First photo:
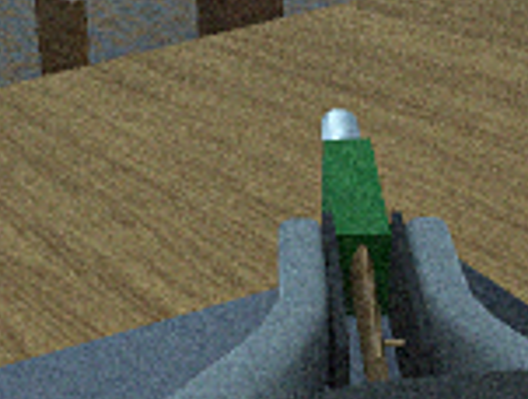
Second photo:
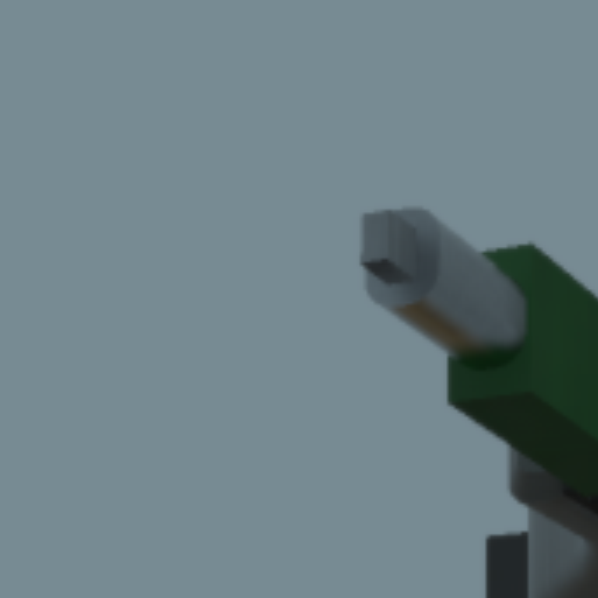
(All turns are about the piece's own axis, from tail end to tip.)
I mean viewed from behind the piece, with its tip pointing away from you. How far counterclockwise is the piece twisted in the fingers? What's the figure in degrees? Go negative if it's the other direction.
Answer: 0

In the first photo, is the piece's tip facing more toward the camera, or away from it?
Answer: Away
